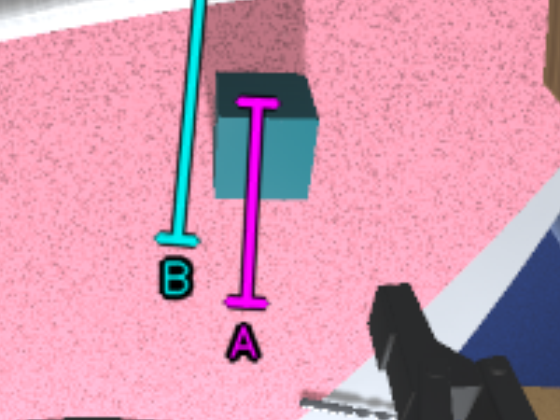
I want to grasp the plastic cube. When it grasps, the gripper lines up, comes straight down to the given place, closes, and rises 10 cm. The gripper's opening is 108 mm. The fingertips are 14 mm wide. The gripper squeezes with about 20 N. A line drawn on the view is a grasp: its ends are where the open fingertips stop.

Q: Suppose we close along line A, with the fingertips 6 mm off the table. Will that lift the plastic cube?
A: No
